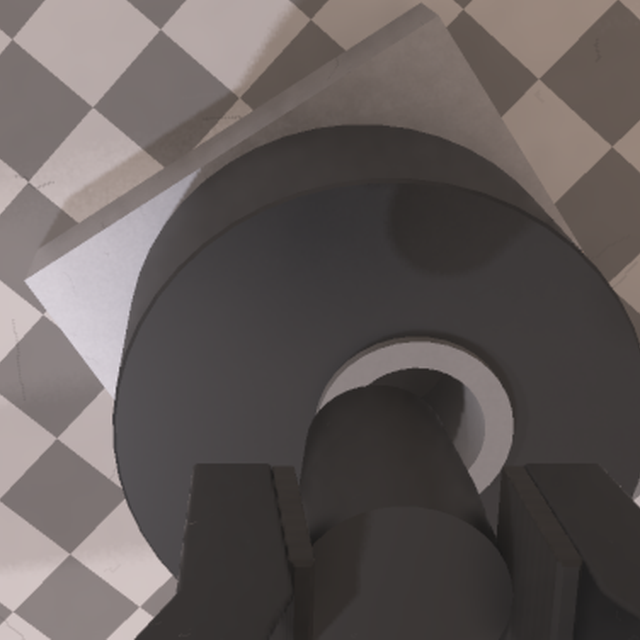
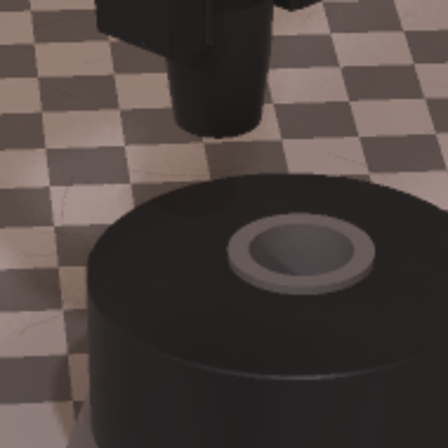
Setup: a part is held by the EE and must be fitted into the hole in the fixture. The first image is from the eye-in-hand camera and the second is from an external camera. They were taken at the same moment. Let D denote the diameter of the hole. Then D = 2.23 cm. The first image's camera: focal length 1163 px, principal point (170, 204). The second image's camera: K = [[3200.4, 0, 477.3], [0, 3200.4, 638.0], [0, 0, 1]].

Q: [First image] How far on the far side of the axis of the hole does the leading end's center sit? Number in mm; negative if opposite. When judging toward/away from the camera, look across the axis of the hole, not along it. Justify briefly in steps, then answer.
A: The first image: leading end at (375, 446), hole at (414, 432)
The second image: leading end at (217, 115), hole at (301, 249)
Let g be the gap along the axis, d the offset away from the first image's camera, and s the offset to the right in the first image
s ≈ -5.8 mm
In the first image it looks 0.4 mm out along the axis: 0.49 g + 0.87 d + 0.03 s = 0.4
In the second image it looks 27.0 mm out along the axis: 0.87 g - 0.2 d + 0.45 s = 27.0
Solving: g = 30.3 mm, d = -16.4 mm
Answer: -16.4

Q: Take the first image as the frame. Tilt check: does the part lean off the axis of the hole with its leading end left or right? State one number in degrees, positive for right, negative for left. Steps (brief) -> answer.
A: Leading end at (375, 446)
30 mm back along its center line: (401, 597)
If it were straight, that would be at (413, 586)
The difference has a component of 14.7 px left
At about 9.53 px/mm, that's 14.7 / 9.53 = 1.5 mm
Its back end leans asin(1.5 / 30) = 3° that way, so its leading end points right
Answer: 3

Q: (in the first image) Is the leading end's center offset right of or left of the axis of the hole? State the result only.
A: left

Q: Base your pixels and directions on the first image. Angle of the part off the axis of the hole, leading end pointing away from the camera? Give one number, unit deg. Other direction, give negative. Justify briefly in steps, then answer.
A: Leading end at (375, 446)
30 mm back along its center line: (401, 597)
If it were straight, that would be at (413, 586)
The difference has a component of 8.0 px away from the camera
At about 8.15 px/mm, that's 8.0 / 8.15 = 1.0 mm
Its back end leans asin(1.0 / 30) = 2° that way, so its leading end points toward the camera
Answer: -2
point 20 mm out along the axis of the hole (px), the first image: (437, 499)
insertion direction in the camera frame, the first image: [0.04, -0.29, 0.96]
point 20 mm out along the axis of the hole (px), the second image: (302, 164)
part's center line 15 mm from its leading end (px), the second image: (217, 50)
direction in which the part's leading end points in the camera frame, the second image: [-0.05, 0.77, 0.64]
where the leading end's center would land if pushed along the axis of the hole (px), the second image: (218, 244)
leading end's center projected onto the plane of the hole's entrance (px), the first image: (349, 350)

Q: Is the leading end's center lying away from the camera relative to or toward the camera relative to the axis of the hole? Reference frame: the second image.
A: away

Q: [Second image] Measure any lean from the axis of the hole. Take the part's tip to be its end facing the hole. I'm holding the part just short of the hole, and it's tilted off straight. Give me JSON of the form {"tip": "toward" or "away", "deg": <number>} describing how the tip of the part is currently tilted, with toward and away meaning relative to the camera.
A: {"tip": "away", "deg": 3}

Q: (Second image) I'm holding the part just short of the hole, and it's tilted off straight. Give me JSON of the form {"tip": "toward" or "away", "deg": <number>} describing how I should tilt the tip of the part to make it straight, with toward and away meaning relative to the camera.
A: {"tip": "toward", "deg": 3}
